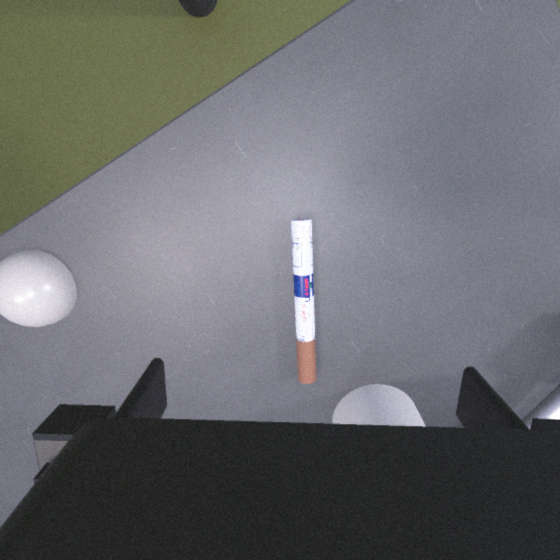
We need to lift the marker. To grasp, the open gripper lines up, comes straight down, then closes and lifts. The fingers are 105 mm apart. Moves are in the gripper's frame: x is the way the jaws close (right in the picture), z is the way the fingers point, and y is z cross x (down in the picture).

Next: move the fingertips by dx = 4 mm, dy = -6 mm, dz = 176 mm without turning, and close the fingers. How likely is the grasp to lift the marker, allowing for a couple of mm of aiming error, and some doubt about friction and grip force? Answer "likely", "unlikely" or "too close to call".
too close to call

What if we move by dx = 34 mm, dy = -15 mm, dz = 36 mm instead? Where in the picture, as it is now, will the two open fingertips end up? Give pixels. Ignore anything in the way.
(265, 310) and (507, 316)
